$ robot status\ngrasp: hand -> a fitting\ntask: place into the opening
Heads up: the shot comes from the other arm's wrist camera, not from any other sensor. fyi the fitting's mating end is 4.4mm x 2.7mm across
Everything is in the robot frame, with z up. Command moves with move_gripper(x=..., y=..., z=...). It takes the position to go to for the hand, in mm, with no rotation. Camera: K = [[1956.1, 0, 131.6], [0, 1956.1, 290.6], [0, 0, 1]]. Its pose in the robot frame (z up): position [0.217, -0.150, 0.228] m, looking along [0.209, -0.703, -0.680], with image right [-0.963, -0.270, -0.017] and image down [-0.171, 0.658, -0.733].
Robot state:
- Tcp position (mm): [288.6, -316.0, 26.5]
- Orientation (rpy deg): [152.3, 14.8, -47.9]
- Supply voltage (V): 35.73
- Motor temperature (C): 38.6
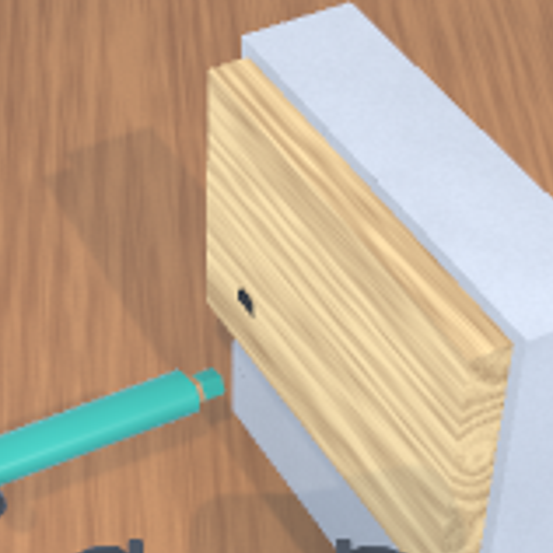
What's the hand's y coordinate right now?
-316.0
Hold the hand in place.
move_gripper(x=288.6, y=-316.0, z=26.5)
